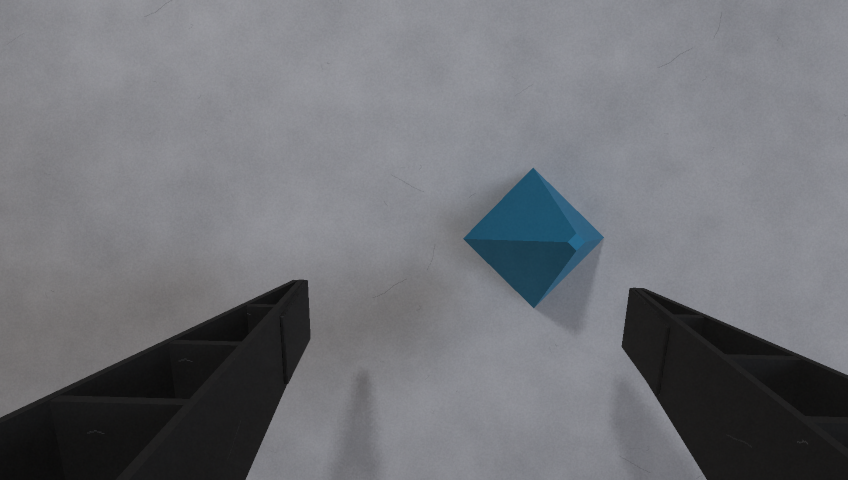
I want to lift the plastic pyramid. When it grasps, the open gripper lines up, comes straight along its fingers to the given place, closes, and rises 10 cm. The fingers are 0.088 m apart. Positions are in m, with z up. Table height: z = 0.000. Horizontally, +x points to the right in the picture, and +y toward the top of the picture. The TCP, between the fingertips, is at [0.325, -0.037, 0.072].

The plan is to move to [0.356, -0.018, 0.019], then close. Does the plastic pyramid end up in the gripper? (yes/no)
yes

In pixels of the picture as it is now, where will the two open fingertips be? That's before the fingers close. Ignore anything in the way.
[422, 238] and [655, 243]

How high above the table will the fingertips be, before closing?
0.019 m
